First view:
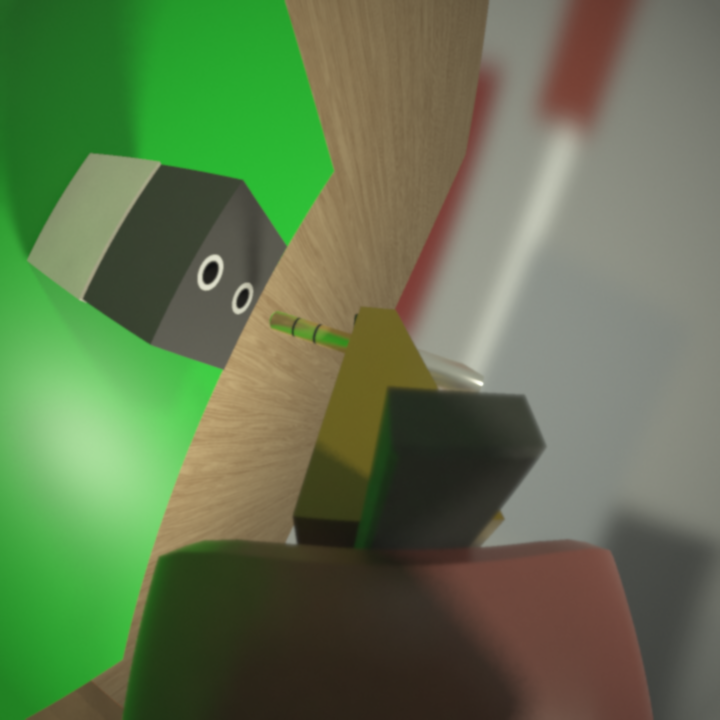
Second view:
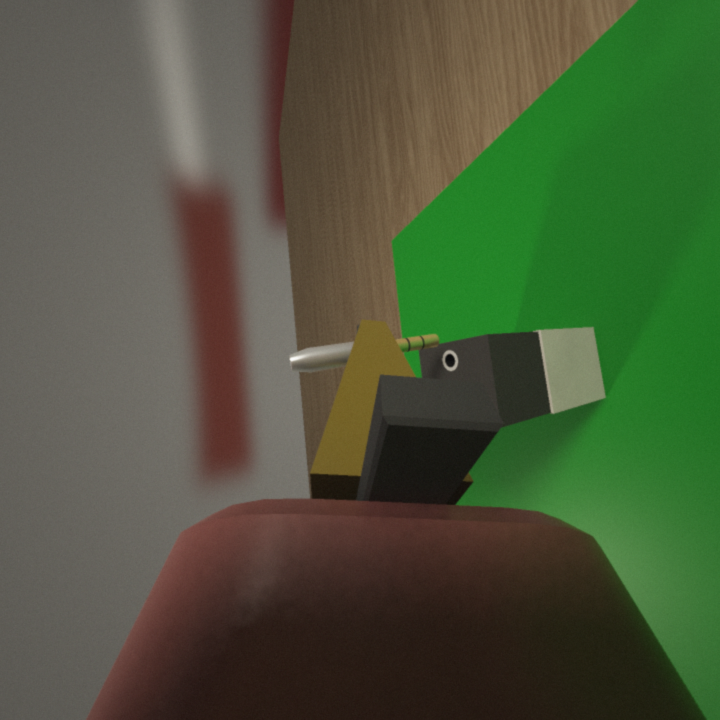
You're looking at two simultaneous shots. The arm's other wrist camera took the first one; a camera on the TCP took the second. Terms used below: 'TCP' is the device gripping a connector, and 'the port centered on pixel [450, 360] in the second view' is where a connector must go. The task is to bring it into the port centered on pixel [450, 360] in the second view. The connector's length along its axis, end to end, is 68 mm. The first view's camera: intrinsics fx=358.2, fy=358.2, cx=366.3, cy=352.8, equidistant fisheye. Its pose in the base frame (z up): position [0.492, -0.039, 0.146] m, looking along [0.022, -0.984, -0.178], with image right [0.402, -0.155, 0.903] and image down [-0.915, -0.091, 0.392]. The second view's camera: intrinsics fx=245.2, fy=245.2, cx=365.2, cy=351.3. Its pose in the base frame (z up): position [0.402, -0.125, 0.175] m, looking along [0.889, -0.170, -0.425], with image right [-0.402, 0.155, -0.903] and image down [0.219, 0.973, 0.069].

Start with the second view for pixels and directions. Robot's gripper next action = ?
Swing the connector's rear end 4° up in the image and 5° closer to the camera, pivoting on its tip. Shift the connector 10 mm down in the image. Then push it straight in.
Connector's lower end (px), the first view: x=273, y=319
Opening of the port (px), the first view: x=242, y=298
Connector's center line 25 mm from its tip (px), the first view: x=342, y=341
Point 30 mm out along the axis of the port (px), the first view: x=327, y=334
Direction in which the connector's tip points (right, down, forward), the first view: [-0.92, -0.30, 0.23]
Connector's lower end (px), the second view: x=436, y=340
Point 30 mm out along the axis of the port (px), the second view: x=398, y=366
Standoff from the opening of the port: 8 mm
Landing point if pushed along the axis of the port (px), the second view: x=448, y=339
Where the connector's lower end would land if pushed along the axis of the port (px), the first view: x=254, y=311
